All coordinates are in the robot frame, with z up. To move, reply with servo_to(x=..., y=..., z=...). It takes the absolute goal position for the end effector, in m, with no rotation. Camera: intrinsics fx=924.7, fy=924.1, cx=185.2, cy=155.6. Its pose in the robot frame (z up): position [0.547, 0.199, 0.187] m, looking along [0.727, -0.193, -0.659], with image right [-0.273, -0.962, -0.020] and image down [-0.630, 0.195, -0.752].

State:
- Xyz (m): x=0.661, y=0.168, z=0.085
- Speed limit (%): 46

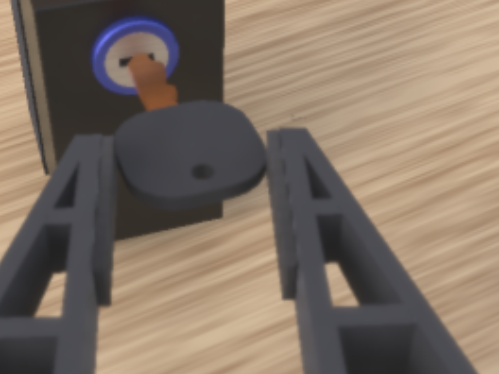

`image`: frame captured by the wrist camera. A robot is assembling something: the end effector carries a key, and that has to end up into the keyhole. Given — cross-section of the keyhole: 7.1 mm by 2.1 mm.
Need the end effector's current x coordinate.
0.661

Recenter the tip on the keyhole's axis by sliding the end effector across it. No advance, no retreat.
servo_to(x=0.661, y=0.169, z=0.084)
